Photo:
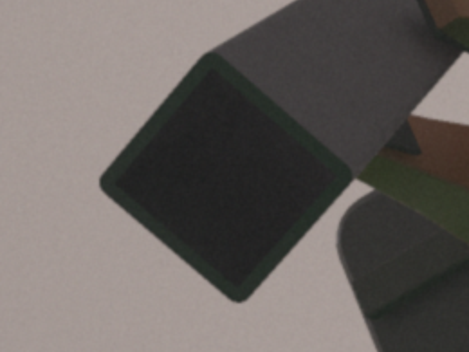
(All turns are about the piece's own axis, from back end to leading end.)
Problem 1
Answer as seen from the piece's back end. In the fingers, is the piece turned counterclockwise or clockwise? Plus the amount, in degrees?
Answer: Clockwise, 16°
